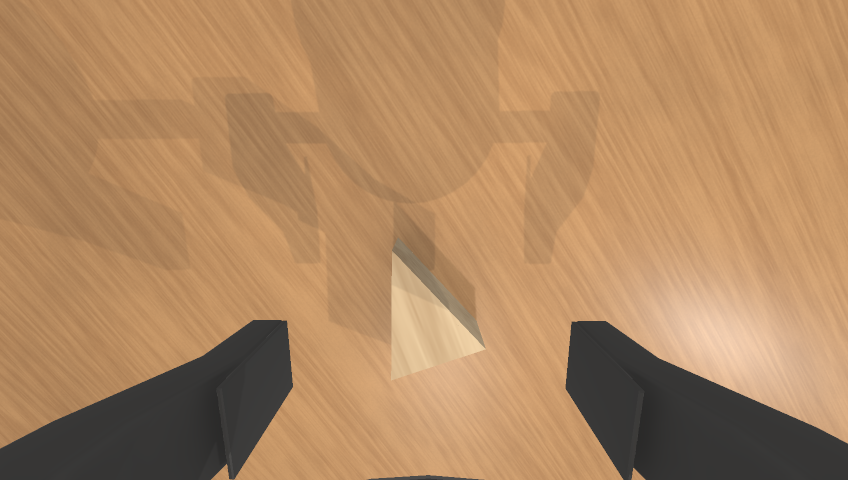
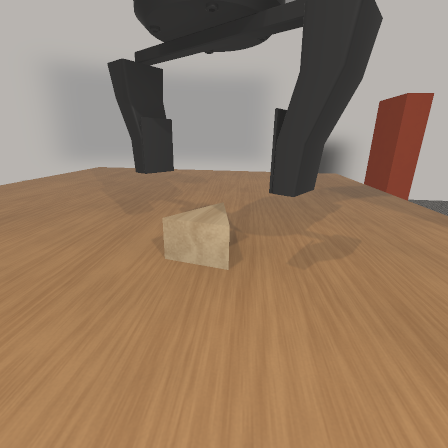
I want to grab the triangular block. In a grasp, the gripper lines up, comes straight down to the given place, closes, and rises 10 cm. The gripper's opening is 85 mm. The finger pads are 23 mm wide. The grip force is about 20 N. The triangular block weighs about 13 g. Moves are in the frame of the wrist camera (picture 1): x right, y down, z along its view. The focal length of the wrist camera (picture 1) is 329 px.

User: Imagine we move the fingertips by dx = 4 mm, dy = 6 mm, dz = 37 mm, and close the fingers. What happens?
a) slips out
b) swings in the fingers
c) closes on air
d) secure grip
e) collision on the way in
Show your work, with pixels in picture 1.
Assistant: Open fingertips: (335, 336) and (538, 337)
Their height above the table: 8 mm
Way in: clear.
The fingers overlap it by 16 mm from their tips.
Width at the pads: 35 mm
Once gripped, the pads press on it head-on.
Weight: about 13 g
Center of mass: (423, 314), 11 mm horizontally from the middle of where it's gripped
The pads can hold that.
Answer: d

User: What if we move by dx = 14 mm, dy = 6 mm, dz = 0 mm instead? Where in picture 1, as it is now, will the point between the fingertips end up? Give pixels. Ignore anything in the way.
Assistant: (472, 373)

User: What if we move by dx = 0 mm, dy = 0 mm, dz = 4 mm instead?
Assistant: (428, 350)

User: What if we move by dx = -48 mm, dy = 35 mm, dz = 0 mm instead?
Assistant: (271, 468)

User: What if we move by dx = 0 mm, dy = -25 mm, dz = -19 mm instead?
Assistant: (429, 282)

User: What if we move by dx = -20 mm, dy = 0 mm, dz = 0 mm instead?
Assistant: (361, 354)

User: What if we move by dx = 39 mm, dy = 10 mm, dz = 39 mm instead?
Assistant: (519, 347)
